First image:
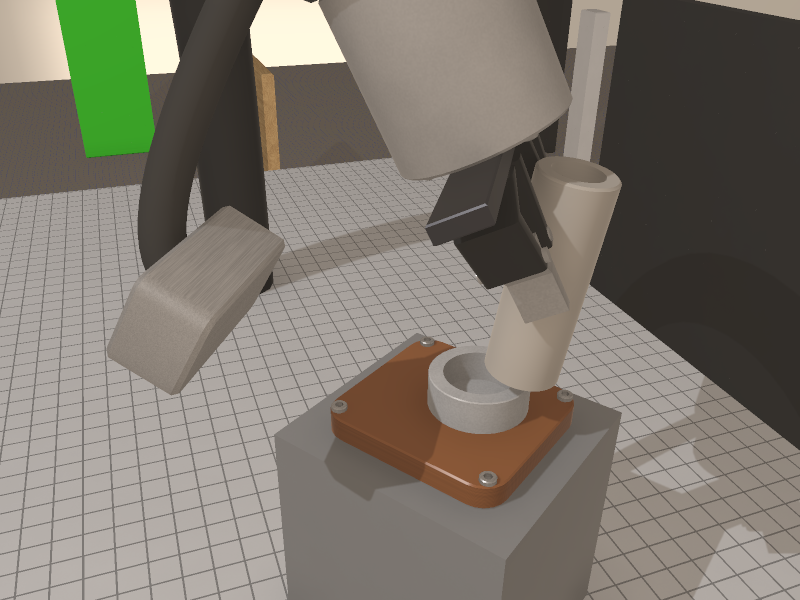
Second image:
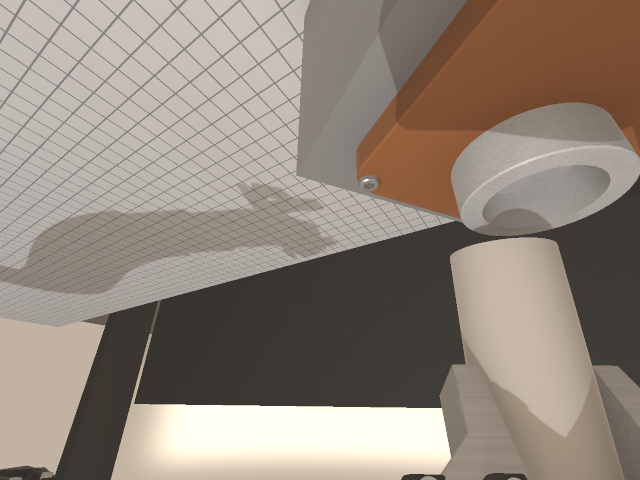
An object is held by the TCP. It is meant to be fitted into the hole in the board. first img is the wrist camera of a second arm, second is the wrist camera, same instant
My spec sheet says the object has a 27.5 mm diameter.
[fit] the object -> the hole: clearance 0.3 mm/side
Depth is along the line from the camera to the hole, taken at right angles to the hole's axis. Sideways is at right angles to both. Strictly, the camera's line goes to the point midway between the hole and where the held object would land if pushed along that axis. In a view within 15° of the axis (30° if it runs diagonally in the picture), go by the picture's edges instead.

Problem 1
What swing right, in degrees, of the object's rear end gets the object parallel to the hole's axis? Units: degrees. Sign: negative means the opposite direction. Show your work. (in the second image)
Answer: Tip at (499, 253)
50 mm back along its center line: (542, 454)
If it were straight, that would be at (565, 462)
The difference has a component of 24.0 px left
At about 5.33 px/mm, that's 24.0 / 5.33 = 4.5 mm
Its rear end leans asin(4.5 / 50) = 5° that way, so its tip points right
Answer: 5

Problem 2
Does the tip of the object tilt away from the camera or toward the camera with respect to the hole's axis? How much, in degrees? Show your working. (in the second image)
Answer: If it were straight, the object would be seen about 68° from end-on
It's seen about 75° from end-on
Its rear end leans 75 - 68 = 7° away from the camera, so its tip points toward the camera
Answer: Toward, 7°

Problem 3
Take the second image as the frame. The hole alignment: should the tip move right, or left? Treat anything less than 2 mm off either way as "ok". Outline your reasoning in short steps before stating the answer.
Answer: Tip at (499, 253), hole at (541, 201)
Gap along the axis ≈ 8.0 mm
Pushed straight in, it lands at (492, 230)
Its miss has a component of 55.3 px left
Scale that way ≈ 4.13 px/mm
Offset = 55.3 / 4.13 = 13.4 mm
Answer: Right

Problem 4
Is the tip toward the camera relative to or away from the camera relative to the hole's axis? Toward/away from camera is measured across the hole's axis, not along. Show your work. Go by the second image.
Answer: The second image: tip at (499, 253), hole at (541, 201)
The first image: tip at (521, 368), hole at (479, 372)
Let g be the gap along the axis, d the offset away from the second image's camera, and s the offset to the right in the second image
s ≈ -13.4 mm
In the second image it looks 10.9 mm out along the axis: 0.88 g + 0.47 d + 0.04 s = 10.9
In the first image it looks 15.0 mm across the axis (right is positive): 0.85 d - 0.53 s = 15.0
Solving: g = 8.0 mm, d = 9.3 mm
Answer: Away

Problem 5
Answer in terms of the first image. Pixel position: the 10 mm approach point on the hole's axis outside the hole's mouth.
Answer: (481, 350)

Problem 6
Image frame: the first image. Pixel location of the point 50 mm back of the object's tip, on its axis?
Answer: (556, 247)

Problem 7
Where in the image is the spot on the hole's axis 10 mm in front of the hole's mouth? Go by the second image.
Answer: (555, 234)

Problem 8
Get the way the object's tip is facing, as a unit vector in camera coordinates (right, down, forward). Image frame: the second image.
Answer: [0.01, -0.93, 0.36]

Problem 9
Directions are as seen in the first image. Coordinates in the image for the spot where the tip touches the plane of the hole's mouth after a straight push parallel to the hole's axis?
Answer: (519, 385)

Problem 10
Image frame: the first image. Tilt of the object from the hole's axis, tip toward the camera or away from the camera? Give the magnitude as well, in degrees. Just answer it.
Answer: Away, 1°
